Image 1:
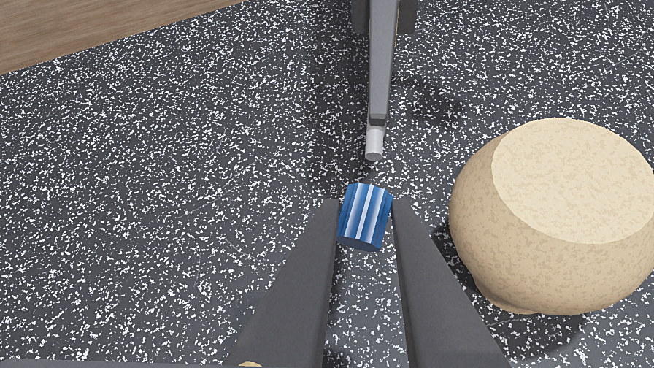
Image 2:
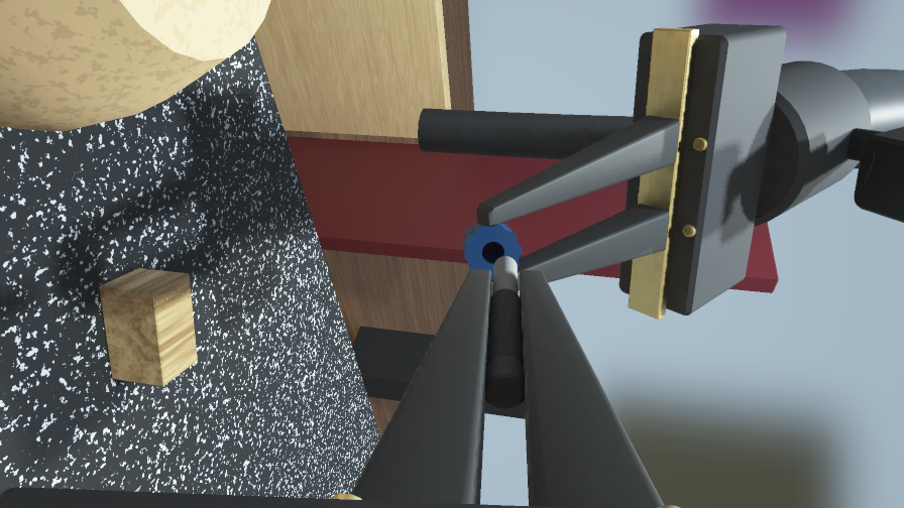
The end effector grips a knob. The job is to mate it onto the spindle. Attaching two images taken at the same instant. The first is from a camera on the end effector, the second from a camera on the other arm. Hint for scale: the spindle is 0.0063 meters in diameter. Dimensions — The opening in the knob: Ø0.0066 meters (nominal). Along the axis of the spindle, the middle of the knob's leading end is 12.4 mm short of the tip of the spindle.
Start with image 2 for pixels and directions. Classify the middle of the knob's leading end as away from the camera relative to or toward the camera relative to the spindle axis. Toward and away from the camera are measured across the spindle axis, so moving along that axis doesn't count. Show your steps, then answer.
Image 2: leading end at x=493, y=252, spindle at x=505, y=266
Image 1: leading end at x=370, y=192, spindle at x=373, y=156
Let g be the gap along the axis, d the offset away from image 2's camera, and s the offset to the right in image 2
s ≈ -3.6 mm
In image 2 it looks 4.1 mm out along the axis: 0.37 g - 0.93 d - 0.03 s = 4.1
In image 1 it looks 12.6 mm out along the axis: 0.87 g + 0.02 d - 0.49 s = 12.6
Solving: g = 12.4 mm, d = 0.7 mm
=> Away
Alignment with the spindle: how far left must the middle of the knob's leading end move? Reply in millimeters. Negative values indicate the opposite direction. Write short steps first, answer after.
Leading end at x=493, y=252, spindle at x=505, y=266
Gap along the axis ≈ 12.4 mm
Pushed straight on, it lands at x=492, y=268
Its miss has a component of 13.1 px left
Scale that way ≈ 3.68 px/mm
Offset = 13.1 / 3.68 = 3.6 mm
=> -3.6
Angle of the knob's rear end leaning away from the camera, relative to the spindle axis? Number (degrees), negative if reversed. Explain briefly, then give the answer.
Leading end at x=493, y=252
10 mm back along its center line: x=490, y=247
If it were straight, that would be at x=493, y=241
The difference has a component of 6.0 px away from the camera
At about 3.08 px/mm, that's 6.0 / 3.08 = 1.9 mm
Its rear end leans asin(1.9 / 10) = 11° that way, so its leading end points toward the camera
=> 11
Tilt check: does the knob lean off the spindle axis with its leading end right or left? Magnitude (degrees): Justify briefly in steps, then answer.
Leading end at x=493, y=252
10 mm back along its center line: x=490, y=247
If it were straight, that would be at x=493, y=241
The difference has a component of 3.2 px left
At about 3.27 px/mm, that's 3.2 / 3.27 = 1.0 mm
Its rear end leans asin(1.0 / 10) = 6° that way, so its leading end points right
=> 6° right
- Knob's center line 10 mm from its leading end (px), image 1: x=363, y=219
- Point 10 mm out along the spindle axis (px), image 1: x=372, y=181
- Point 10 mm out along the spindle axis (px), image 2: x=505, y=254
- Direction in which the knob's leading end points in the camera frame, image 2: [0.02, 0.16, -0.99]
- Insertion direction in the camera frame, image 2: [-0.08, 0.35, -0.93]
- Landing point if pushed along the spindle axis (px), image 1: x=372, y=161
